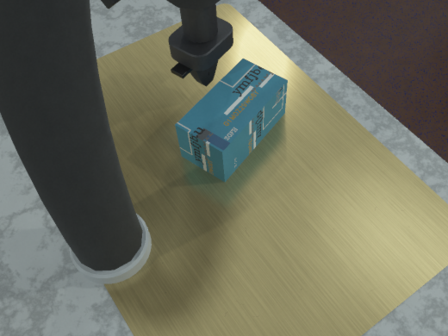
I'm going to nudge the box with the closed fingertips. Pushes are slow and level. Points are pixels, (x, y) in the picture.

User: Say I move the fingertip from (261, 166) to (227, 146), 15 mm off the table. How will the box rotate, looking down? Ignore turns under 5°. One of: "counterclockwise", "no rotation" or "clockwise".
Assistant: clockwise
